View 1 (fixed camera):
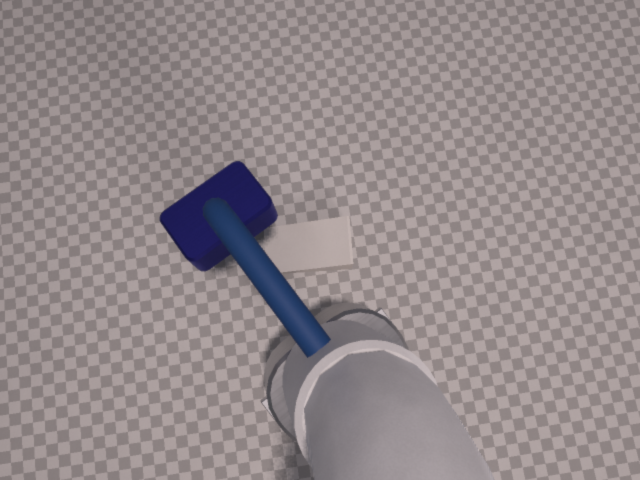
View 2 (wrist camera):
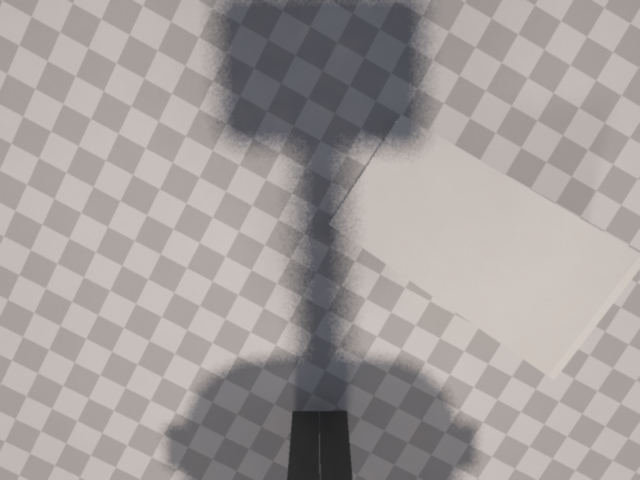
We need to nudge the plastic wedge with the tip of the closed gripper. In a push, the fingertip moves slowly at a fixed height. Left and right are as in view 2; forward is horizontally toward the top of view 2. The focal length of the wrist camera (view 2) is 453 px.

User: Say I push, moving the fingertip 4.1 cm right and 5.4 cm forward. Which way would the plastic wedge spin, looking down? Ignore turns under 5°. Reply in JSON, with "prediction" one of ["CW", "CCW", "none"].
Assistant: {"prediction": "CW"}

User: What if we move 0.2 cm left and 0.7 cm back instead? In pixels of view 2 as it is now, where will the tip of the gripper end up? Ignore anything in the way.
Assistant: [314, 453]

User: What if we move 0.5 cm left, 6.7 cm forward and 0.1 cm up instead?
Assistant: [301, 213]
